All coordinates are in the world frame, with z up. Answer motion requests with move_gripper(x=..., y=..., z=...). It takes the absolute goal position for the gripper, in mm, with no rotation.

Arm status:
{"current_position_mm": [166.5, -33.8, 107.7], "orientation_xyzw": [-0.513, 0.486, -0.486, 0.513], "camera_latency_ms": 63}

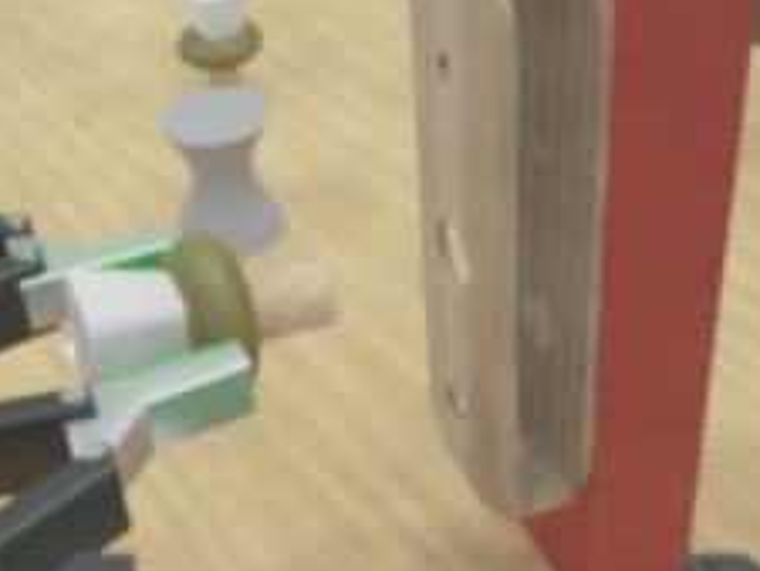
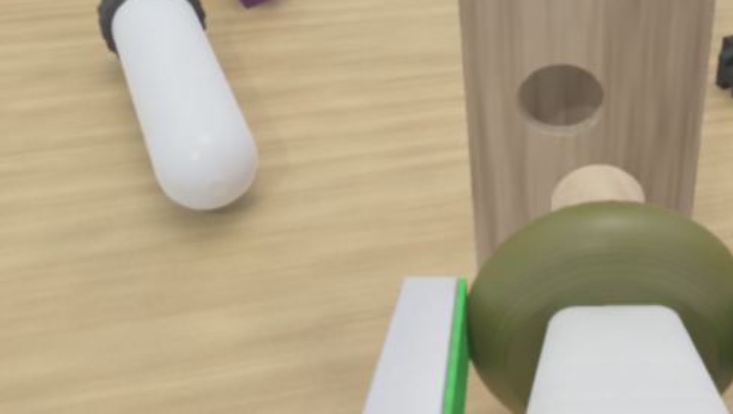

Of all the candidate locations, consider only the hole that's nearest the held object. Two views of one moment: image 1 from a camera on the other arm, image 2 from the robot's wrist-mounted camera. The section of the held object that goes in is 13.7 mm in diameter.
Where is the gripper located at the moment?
[166.5, -33.8, 107.7]

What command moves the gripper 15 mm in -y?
move_gripper(x=166.5, y=-48.8, z=107.7)
